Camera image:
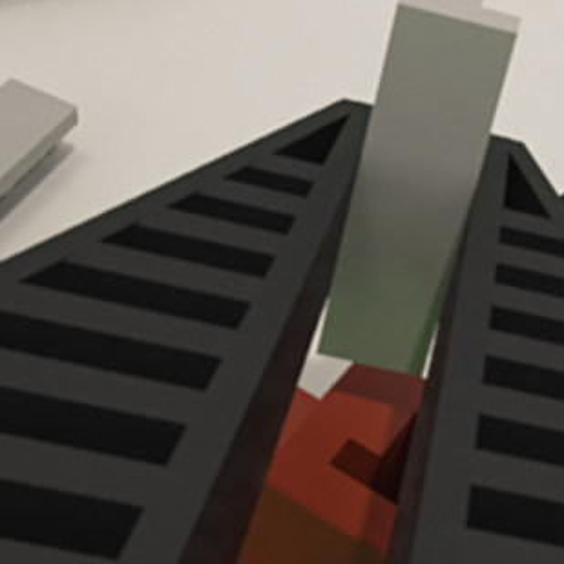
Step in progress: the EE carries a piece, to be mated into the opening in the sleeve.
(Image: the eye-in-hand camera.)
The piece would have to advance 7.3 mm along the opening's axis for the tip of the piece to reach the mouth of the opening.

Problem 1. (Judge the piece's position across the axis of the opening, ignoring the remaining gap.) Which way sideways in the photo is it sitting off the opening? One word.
left

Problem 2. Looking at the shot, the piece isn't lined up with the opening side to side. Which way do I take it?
Right

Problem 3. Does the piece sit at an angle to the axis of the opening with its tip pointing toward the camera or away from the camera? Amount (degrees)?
Toward, 1 deg

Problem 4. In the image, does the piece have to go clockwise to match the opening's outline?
Yes.

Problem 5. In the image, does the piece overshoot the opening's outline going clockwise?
No.

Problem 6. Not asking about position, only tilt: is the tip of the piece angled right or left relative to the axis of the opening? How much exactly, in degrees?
Right, 5 deg

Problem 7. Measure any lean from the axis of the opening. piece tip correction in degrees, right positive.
-5

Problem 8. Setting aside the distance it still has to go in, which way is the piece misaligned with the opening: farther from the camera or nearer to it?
Farther

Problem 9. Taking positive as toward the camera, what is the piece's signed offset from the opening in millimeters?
-9.2 mm
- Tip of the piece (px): (379, 329)
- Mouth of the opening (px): (404, 455)
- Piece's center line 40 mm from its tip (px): (455, 34)
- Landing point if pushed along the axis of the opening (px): (362, 374)
